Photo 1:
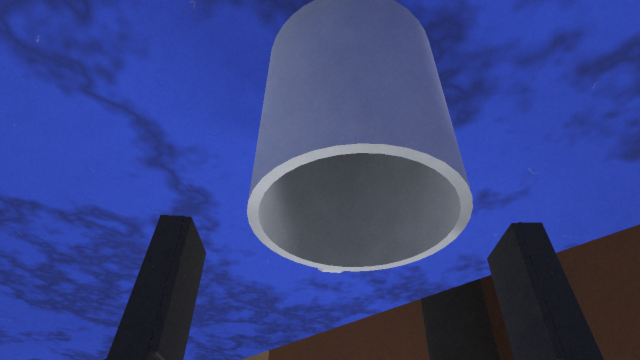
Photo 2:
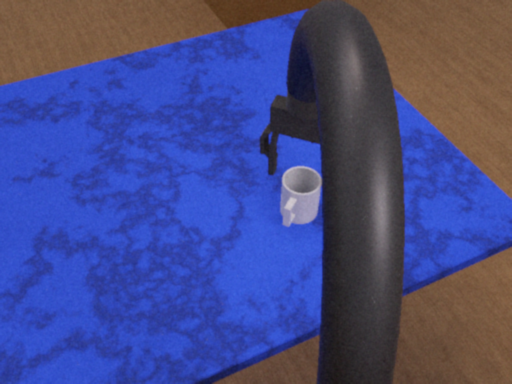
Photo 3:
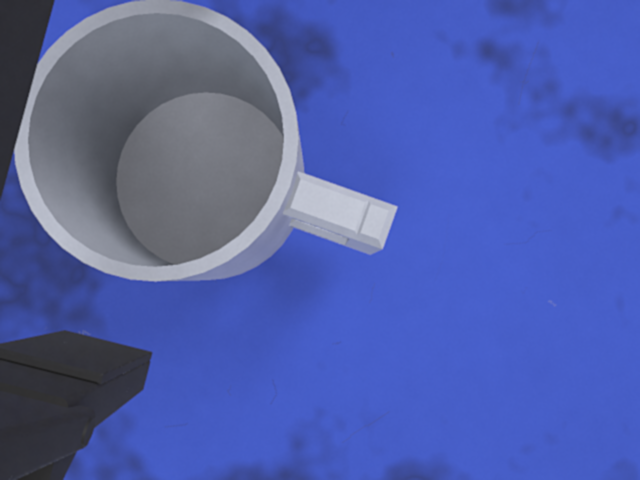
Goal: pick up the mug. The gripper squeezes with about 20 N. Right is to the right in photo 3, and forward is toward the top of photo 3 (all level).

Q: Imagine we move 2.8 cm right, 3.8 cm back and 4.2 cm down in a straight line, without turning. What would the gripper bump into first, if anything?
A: The mug
